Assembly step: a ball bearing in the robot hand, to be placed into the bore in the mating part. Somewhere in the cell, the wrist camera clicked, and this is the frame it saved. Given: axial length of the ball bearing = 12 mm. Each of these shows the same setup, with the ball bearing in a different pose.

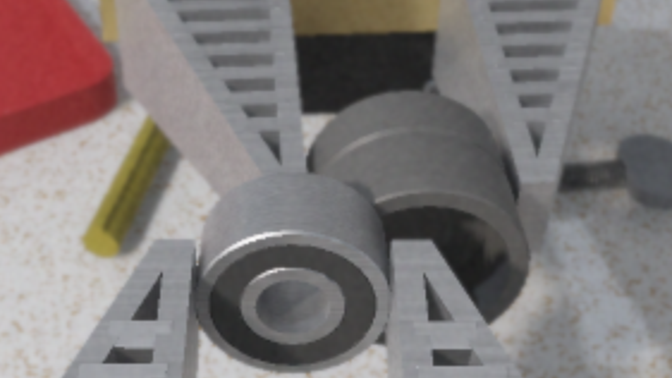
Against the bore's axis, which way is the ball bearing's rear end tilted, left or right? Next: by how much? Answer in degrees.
left, 2 degrees
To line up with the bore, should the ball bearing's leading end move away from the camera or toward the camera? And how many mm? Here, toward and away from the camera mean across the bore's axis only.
away, 8.8 mm
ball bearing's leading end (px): [292, 245]
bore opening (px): [420, 275]

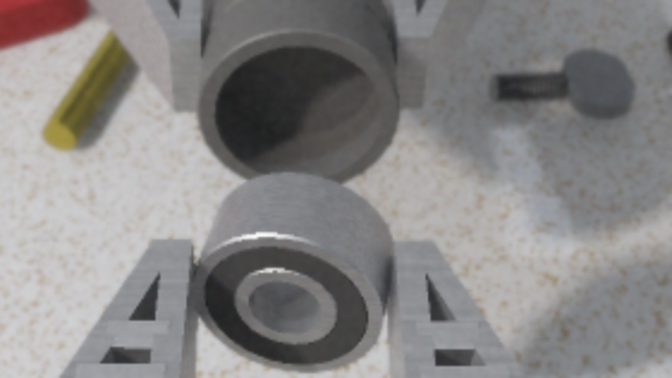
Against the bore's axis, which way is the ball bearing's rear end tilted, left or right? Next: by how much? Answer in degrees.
left, 11 degrees
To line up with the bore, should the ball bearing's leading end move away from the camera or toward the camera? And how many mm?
toward, 3.1 mm
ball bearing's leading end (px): [303, 244]
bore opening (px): [298, 116]

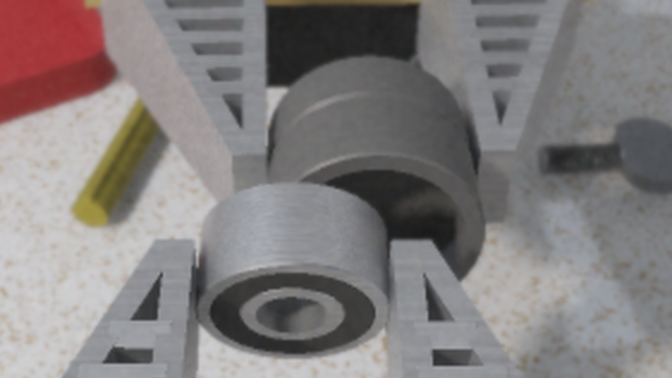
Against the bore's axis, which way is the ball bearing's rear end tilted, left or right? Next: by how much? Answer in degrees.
left, 1 degree
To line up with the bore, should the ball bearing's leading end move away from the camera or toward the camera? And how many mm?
away, 4.4 mm
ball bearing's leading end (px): [293, 236]
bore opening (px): [374, 240]

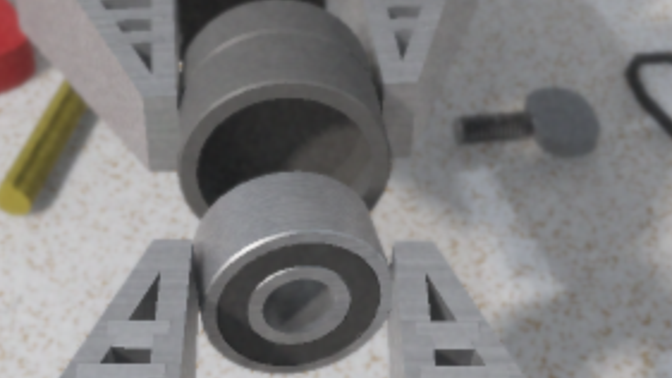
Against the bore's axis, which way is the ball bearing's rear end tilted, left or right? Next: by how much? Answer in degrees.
right, 6 degrees
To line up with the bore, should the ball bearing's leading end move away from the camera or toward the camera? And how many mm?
toward, 2.9 mm
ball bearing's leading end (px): [283, 245]
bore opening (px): [285, 171]

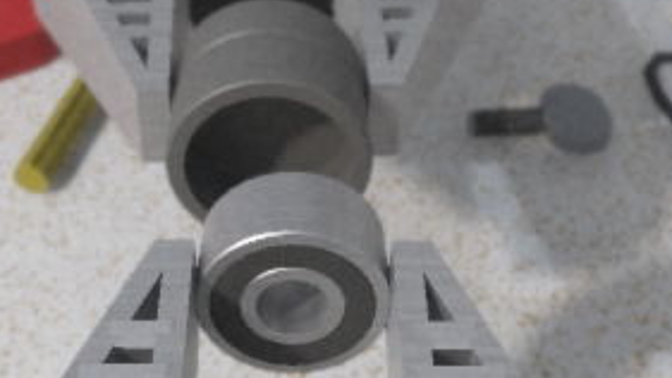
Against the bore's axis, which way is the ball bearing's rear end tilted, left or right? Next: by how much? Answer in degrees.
left, 1 degree
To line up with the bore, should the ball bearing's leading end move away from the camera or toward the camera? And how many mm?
0.0 mm
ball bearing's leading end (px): [292, 245]
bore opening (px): [269, 167]

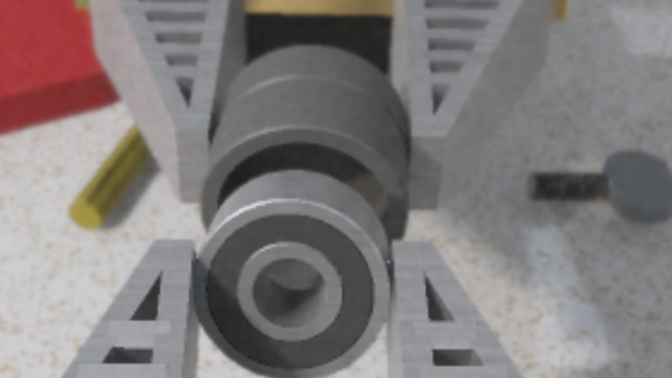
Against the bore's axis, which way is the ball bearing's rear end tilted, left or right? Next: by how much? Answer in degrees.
left, 2 degrees
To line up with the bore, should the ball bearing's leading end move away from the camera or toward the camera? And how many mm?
away, 2.0 mm
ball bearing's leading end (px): [297, 257]
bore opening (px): [303, 214]

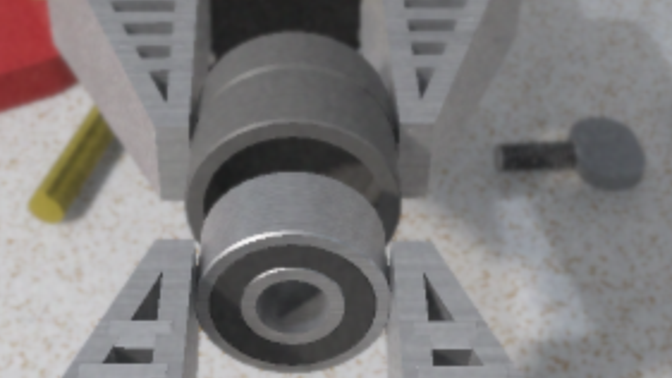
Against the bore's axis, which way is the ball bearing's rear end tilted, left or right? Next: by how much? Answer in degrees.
0 degrees
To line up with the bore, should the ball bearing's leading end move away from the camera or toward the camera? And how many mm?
0.0 mm
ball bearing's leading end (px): [292, 245]
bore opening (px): [293, 209]

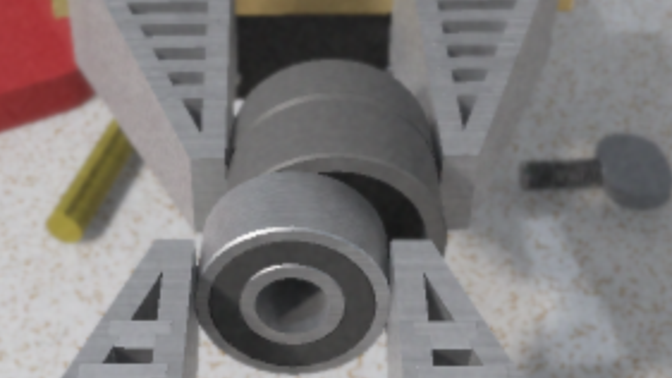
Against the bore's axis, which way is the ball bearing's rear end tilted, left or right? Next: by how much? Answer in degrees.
left, 1 degree
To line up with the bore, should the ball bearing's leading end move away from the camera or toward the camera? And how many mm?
away, 0.7 mm
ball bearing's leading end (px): [294, 246]
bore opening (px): [334, 245]
